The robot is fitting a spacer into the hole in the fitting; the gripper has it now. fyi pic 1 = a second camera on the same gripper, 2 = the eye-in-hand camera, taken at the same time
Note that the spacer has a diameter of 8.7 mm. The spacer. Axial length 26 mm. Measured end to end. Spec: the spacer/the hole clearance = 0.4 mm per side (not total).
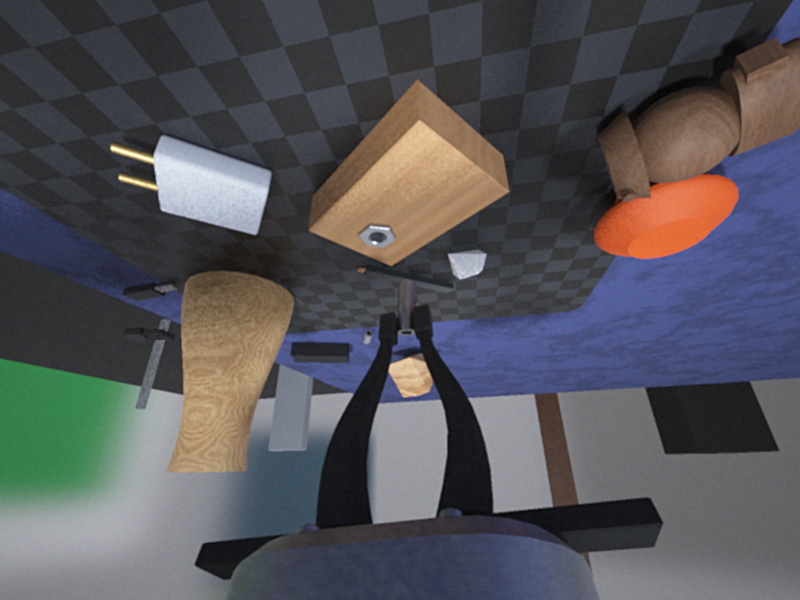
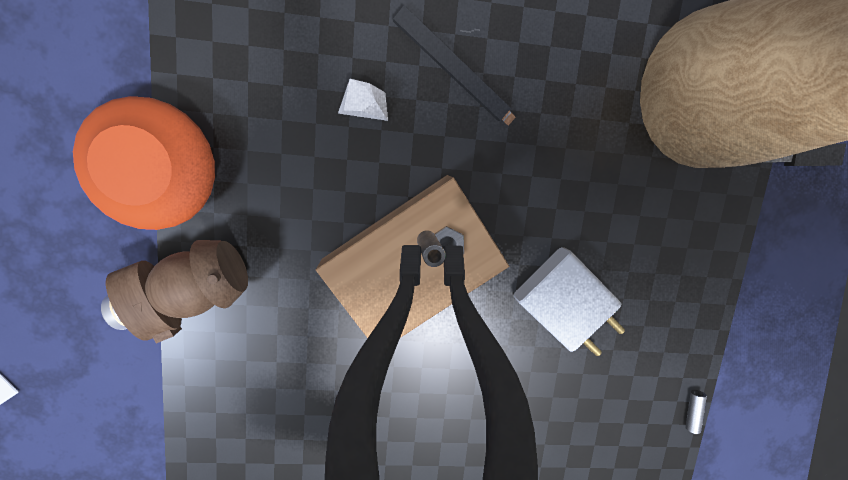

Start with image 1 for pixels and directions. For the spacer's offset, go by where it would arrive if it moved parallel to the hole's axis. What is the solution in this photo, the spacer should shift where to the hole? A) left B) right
A
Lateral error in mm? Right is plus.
15.0 mm
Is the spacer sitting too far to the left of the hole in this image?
No
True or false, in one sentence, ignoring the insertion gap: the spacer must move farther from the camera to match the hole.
False, it must not move farther from the camera.
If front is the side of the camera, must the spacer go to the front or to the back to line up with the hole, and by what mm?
To the front, 4.3 mm.
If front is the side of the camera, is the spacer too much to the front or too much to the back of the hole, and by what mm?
Too much to the back, 4.3 mm.
